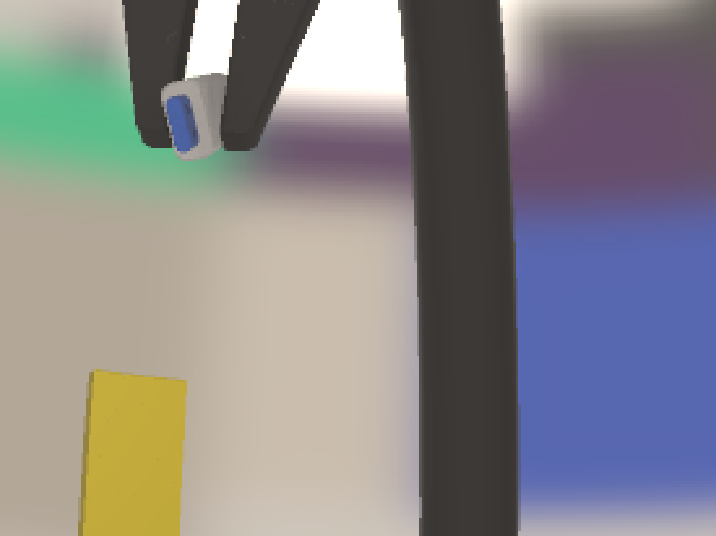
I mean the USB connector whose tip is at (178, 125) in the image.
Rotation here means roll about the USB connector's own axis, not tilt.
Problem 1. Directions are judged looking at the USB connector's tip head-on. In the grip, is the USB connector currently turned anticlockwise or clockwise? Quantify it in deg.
16 deg anticlockwise

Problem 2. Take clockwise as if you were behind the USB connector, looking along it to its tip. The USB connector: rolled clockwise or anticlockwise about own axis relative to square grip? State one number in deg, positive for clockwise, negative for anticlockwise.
+16

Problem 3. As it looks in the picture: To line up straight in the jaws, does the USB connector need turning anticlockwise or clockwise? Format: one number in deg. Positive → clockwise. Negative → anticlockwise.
+16
